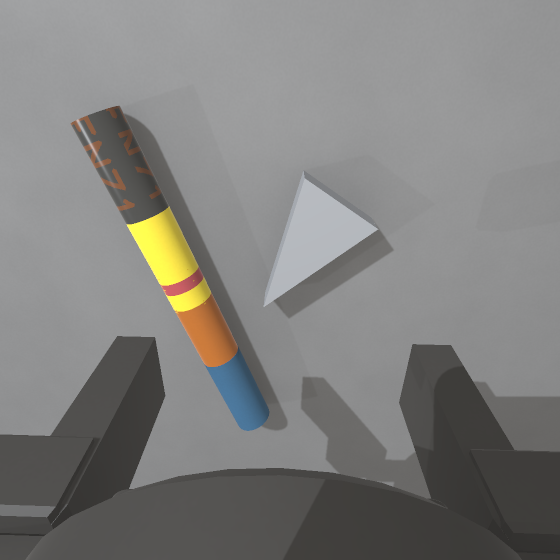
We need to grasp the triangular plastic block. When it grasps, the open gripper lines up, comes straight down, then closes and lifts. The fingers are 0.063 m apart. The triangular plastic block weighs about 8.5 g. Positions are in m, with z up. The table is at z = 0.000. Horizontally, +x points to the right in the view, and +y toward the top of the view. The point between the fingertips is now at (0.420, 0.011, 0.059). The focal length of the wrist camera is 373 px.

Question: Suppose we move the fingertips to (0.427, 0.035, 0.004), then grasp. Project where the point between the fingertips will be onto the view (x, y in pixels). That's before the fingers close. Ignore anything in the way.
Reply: (305, 210)

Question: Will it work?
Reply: Yes
